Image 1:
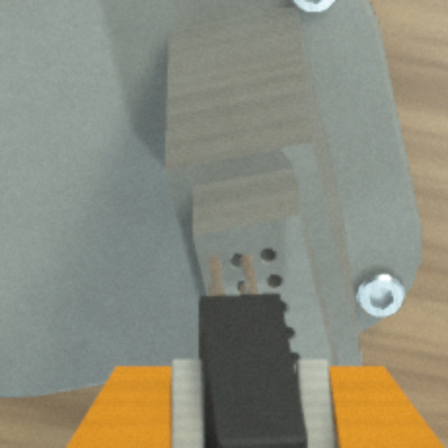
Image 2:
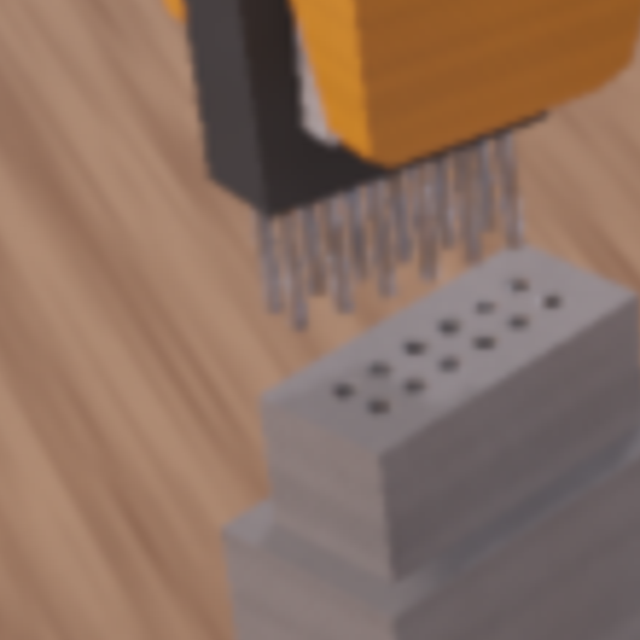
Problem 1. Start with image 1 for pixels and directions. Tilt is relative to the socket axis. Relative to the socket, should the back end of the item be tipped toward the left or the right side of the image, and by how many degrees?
Toward the left side, 4.3 degrees
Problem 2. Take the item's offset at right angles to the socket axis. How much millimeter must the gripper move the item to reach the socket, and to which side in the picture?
3 mm to the right
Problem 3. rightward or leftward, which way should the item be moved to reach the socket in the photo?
rightward
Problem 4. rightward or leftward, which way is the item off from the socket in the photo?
leftward
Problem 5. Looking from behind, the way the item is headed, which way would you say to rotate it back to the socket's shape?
Counterclockwise.
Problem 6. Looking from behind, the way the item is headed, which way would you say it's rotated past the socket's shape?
Clockwise.
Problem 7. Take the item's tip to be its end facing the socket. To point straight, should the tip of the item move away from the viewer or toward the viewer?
away
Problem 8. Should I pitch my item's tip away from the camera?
Yes.
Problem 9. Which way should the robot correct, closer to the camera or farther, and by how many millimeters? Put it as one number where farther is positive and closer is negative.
+5 mm
